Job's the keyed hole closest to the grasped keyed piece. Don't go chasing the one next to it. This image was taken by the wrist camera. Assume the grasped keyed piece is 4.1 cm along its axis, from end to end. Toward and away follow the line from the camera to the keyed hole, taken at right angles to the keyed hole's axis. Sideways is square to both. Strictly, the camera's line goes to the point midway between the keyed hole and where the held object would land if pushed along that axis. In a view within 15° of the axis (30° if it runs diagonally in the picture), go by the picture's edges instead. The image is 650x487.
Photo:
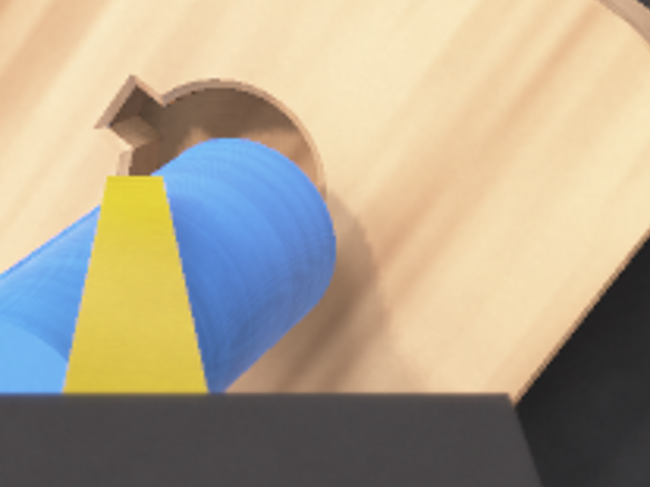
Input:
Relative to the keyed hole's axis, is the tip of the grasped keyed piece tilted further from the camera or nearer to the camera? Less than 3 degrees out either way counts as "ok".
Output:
Nearer
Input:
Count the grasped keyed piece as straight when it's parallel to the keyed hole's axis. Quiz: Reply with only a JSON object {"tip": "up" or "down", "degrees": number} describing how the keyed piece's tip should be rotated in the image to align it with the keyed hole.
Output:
{"tip": "down", "degrees": 4}
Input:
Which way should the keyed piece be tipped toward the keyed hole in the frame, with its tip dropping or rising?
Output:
dropping
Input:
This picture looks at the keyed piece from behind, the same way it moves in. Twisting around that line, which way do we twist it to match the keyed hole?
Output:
Clockwise.
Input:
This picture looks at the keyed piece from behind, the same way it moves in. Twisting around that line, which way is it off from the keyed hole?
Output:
Counterclockwise.
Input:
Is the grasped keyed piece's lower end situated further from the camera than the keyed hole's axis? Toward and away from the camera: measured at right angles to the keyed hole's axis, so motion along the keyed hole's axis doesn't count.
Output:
No
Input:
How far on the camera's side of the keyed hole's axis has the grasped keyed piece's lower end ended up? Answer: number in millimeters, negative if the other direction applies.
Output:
1.0
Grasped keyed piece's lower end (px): (243, 233)
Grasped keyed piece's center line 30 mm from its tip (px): (74, 371)
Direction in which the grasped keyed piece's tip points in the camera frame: [0.47, -0.25, 0.85]
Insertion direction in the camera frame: [0.32, -0.07, 0.94]
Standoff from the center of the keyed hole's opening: 3.8 mm
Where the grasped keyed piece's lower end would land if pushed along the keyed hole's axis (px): (255, 226)
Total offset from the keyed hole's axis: 4.6 mm
